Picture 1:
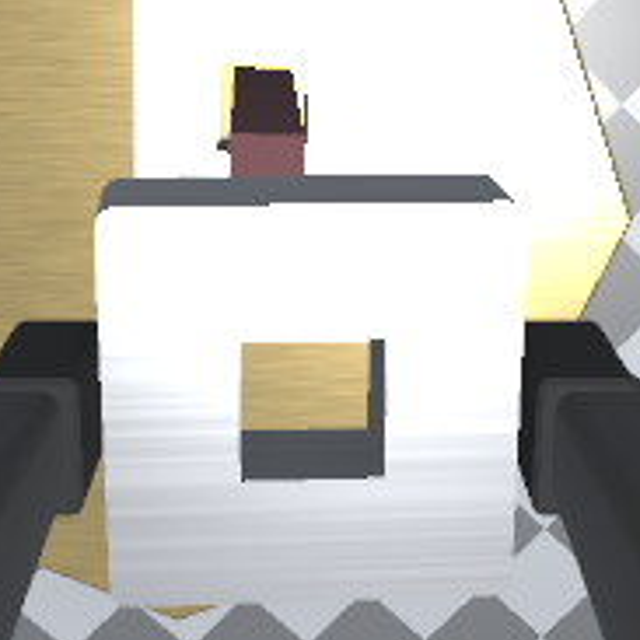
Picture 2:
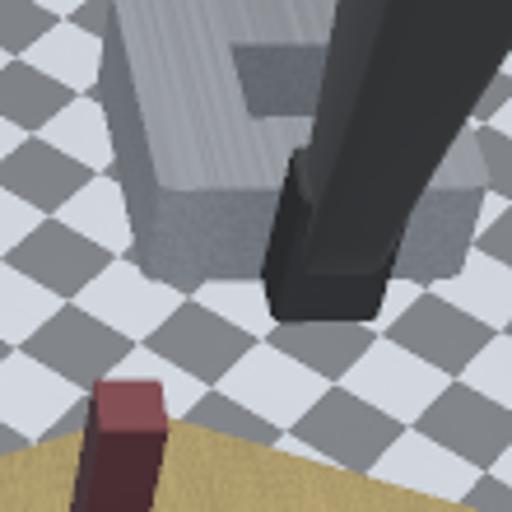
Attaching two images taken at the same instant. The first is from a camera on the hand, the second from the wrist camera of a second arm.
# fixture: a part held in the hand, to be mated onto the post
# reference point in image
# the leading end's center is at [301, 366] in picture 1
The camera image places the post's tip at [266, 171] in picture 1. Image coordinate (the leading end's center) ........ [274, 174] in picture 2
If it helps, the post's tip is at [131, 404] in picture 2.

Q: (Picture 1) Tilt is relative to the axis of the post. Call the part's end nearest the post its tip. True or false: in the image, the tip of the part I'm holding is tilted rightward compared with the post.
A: False

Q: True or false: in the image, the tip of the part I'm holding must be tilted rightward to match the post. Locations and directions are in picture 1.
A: True

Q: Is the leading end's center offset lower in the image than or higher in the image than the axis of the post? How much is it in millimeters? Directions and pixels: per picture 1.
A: 12.7 mm lower

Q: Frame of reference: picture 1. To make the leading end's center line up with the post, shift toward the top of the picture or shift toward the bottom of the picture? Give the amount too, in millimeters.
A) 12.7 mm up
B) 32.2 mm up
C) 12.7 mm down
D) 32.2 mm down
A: A

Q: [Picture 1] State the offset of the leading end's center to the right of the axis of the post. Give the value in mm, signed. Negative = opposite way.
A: 2.9

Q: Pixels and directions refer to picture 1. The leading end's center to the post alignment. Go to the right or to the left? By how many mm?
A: 2.9 mm left
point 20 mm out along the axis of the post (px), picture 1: [268, 206]
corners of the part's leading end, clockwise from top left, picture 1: [99, 177], [499, 172], [484, 537], [115, 548]
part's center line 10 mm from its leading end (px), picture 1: [309, 398]
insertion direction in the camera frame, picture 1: [-0.03, -0.32, 0.95]
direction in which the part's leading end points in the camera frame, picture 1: [-0.08, -0.33, 0.94]
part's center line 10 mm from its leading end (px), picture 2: [289, 106]
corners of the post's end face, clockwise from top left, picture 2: [93, 378], [161, 379], [169, 429], [100, 429]
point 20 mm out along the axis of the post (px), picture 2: [153, 292]
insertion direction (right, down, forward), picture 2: [-0.07, 0.60, 0.80]
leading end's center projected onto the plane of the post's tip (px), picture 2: [223, 385]
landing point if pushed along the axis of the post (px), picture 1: [292, 276]
